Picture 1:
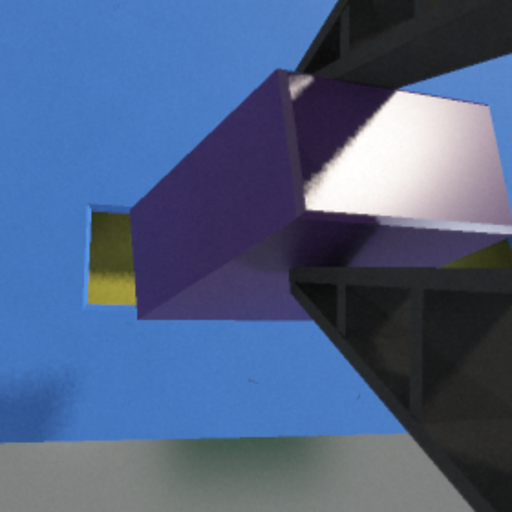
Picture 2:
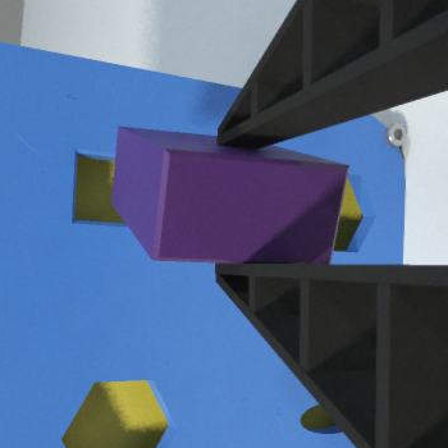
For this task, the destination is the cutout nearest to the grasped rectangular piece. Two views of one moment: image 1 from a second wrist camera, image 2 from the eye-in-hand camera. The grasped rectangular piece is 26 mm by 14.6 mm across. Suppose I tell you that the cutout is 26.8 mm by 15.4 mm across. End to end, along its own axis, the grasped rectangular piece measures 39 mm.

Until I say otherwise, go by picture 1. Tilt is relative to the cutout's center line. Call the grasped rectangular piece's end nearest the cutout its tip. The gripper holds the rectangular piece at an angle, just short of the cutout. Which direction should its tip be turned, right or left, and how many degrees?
Right, 9 degrees
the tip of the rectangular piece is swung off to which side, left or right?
left
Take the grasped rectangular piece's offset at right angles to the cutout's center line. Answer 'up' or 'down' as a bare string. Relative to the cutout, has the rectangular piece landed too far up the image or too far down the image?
down
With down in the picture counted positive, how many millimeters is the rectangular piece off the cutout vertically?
1.2 mm
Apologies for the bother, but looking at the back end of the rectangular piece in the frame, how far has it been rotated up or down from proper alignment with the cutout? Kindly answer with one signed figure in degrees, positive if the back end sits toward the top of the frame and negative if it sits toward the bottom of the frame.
+17°
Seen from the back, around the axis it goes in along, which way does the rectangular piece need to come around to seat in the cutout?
Clockwise
